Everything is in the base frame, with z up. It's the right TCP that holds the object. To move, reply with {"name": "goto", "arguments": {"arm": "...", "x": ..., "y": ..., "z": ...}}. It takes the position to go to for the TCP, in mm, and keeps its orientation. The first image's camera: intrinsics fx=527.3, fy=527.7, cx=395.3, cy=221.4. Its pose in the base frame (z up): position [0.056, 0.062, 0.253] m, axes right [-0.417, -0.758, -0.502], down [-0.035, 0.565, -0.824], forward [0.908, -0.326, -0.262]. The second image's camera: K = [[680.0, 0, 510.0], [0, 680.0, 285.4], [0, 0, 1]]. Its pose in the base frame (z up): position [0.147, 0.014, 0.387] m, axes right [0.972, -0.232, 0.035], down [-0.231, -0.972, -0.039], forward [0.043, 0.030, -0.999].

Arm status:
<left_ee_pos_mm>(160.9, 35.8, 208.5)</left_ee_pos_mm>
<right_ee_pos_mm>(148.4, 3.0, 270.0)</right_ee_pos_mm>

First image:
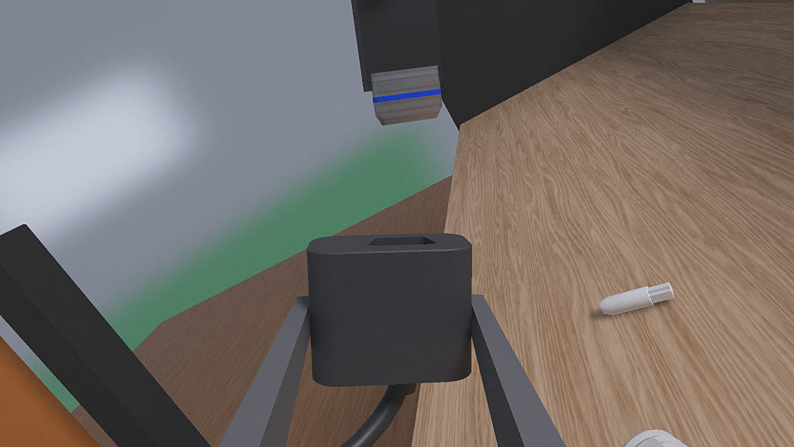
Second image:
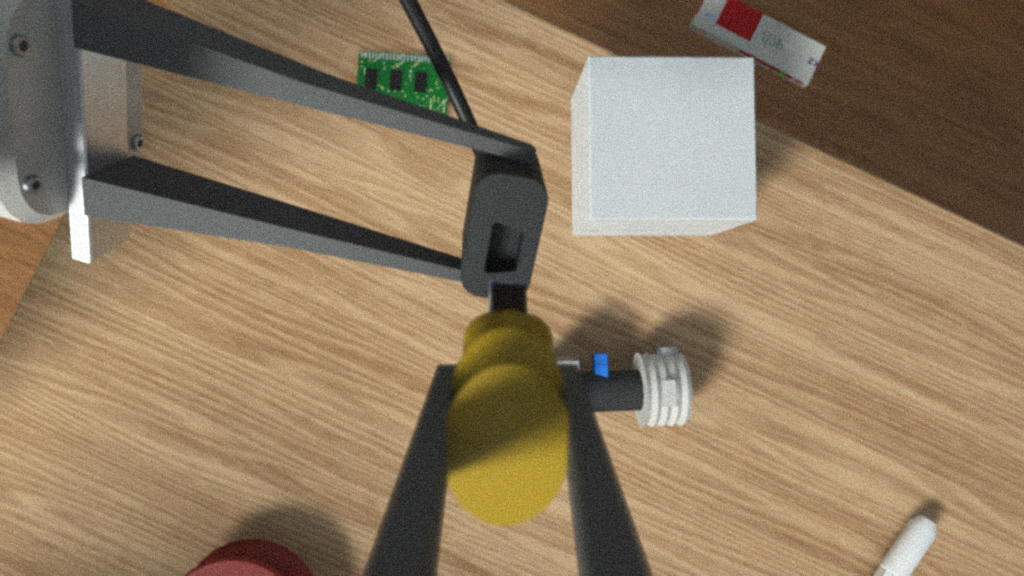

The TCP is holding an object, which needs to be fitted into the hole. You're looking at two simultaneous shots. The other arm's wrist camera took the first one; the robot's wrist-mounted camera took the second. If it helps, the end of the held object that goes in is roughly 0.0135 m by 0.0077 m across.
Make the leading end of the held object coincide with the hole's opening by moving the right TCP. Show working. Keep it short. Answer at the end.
Now at (148.4, 3.0, 270.0)
Move by (3.2, 13.2, -20.4)
x: 148.4 + 3.2 = 151.6
y: 3.0 + 13.2 = 16.2
z: 270.0 - 20.4 = 249.6
Answer: {"name": "goto", "arguments": {"arm": "right", "x": 151.6, "y": 16.2, "z": 249.6}}
